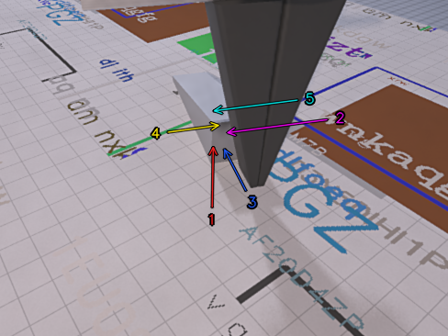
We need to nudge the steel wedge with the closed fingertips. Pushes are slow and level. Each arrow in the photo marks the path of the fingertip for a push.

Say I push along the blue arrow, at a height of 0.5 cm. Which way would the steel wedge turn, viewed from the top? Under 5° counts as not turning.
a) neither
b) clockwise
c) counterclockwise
a
